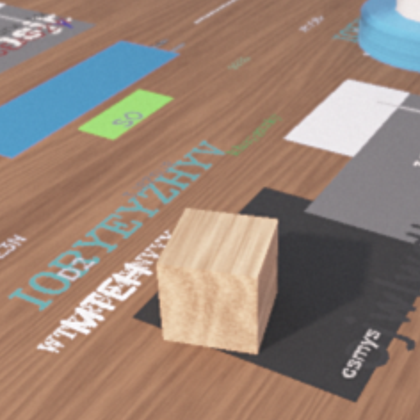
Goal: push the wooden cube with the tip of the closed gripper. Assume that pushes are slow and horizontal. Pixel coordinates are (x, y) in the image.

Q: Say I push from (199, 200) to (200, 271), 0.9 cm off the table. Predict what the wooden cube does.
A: It slides, and turns counterclockwise by about 25° (seen from above).
